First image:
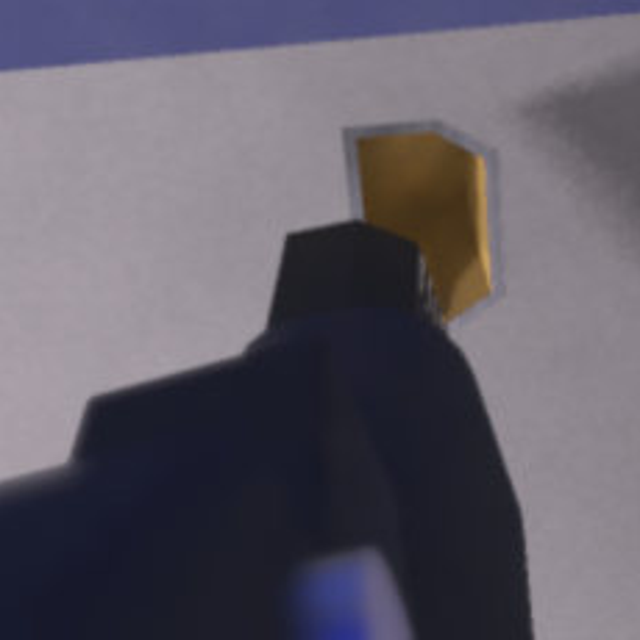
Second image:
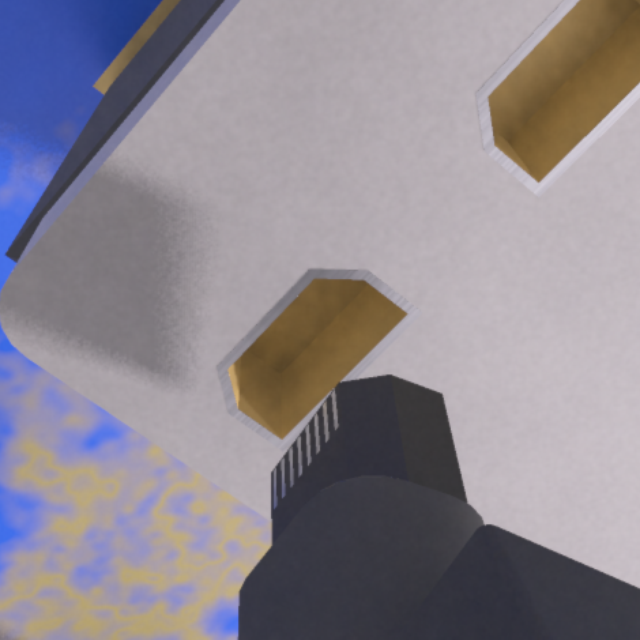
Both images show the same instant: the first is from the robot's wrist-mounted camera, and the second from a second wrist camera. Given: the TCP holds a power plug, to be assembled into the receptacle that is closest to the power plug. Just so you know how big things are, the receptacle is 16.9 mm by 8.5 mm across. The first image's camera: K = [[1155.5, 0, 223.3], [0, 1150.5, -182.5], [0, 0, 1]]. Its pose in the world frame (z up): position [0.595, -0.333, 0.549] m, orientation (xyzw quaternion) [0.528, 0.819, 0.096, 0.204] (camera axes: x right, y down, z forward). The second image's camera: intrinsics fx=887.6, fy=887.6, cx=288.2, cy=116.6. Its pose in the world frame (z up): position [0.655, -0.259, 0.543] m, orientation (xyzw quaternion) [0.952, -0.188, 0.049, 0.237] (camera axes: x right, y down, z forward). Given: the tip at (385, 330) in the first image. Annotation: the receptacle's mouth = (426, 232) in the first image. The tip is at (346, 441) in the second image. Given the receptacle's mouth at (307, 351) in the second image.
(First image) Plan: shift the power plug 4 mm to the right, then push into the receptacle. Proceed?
Not yet. Tilt the power plug's rear end 7° to the right and 9° away from the viewer, pivoting on its tip. Turn it 13° clockwise, as seen from its rear end. Then make that move, and push it straight in.
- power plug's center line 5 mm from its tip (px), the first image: (381, 386)
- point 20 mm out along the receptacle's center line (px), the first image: (479, 491)
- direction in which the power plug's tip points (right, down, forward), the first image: [0.18, -0.23, 0.96]
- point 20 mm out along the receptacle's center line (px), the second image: (319, 521)
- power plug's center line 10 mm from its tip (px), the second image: (358, 558)
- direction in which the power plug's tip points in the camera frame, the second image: [-0.03, -0.50, 0.87]
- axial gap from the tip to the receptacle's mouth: 9 mm
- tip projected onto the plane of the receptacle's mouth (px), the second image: (338, 376)
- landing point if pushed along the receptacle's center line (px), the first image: (371, 234)
